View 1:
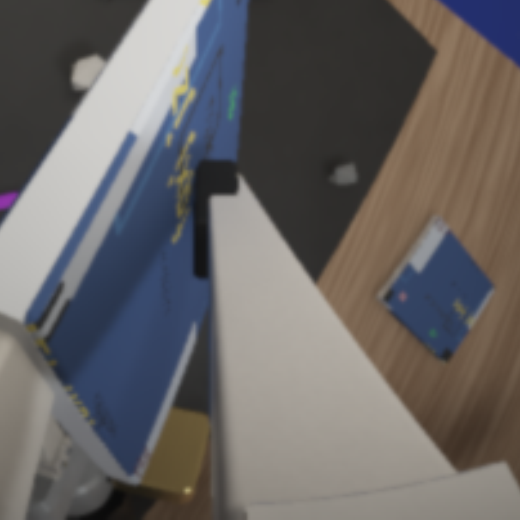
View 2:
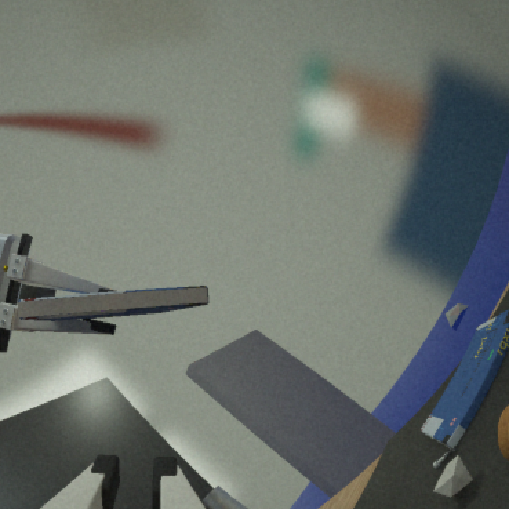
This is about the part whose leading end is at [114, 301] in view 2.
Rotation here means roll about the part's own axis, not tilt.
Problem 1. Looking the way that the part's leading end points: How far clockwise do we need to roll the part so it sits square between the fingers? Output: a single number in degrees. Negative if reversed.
-17
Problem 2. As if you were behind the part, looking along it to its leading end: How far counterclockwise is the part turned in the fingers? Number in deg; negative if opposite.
-17
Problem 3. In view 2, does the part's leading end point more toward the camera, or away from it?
toward
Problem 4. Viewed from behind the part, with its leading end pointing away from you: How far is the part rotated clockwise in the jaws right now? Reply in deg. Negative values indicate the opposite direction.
17
